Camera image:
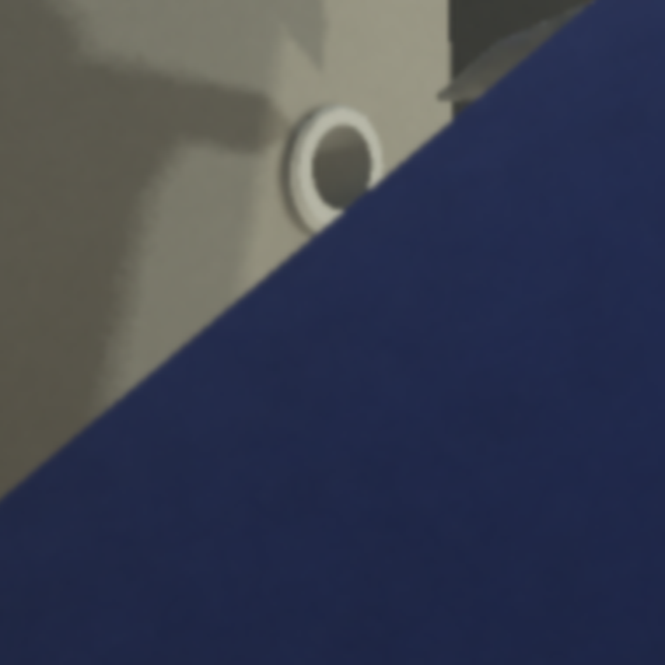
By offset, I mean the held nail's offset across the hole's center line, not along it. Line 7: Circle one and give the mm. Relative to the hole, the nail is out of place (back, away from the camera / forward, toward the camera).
Back, away from the camera, 2.0 mm
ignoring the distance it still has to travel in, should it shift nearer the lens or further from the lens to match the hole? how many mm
nearer the lens, 2.0 mm
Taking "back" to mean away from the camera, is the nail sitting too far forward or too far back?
too far back
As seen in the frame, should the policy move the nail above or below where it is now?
Below
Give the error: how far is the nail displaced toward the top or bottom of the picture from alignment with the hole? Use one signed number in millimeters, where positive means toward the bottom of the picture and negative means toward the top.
-1.2 mm
